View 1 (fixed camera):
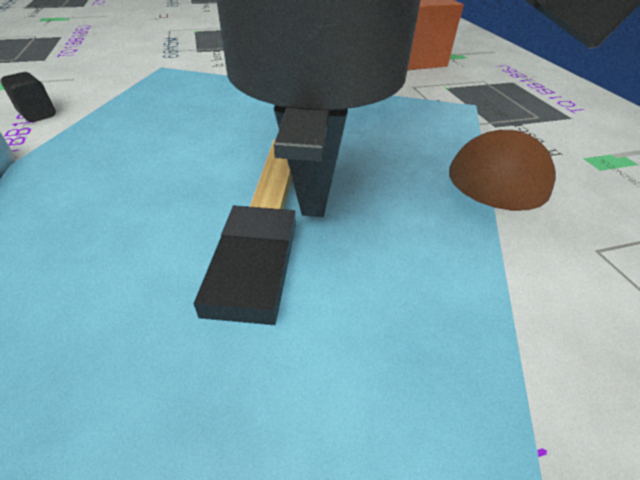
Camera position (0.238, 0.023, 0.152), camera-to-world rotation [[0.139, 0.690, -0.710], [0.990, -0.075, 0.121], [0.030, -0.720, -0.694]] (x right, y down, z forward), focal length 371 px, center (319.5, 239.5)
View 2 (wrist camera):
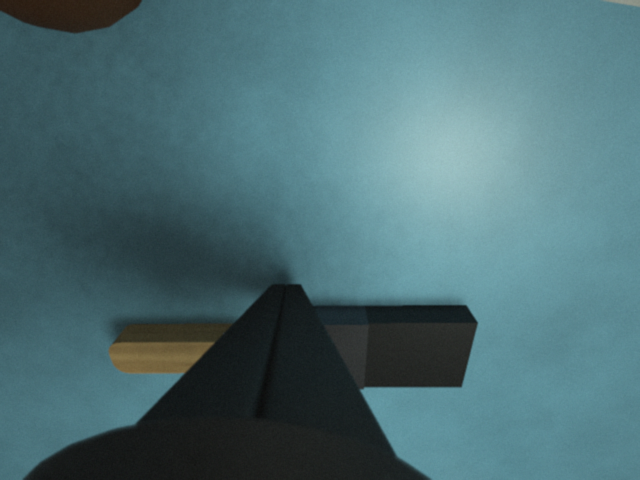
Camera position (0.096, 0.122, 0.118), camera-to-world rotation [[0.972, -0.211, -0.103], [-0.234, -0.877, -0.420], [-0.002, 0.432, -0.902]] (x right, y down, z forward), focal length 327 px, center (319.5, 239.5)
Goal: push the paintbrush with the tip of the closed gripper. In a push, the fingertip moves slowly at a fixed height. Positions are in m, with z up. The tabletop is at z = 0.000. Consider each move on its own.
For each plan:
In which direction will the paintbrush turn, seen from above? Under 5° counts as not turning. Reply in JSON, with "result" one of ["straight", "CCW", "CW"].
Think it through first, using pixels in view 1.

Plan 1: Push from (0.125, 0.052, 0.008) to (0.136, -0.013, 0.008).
Center of mass: (263, 220)
Path: (336, 286) to (198, 318)
Looking along the push, its line passes 0.061 m left of the center of mass.
Pushing on the left turns it clockwise.
Answer: {"result": "CW"}

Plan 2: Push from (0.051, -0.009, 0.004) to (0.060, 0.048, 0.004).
Center of mass: (263, 220)
Path: (220, 206) to (313, 210)
Looking along the push, its line passes 0.013 m left of the center of mass.
Pushing on the left turns it clockwise.
Answer: {"result": "CW"}

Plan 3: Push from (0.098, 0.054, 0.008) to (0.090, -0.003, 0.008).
Center of mass: (263, 220)
Path: (332, 248) to (226, 246)
Looking along the push, its line passes 0.024 m left of the center of mass.
Pushing on the left turns it clockwise.
Answer: {"result": "CW"}
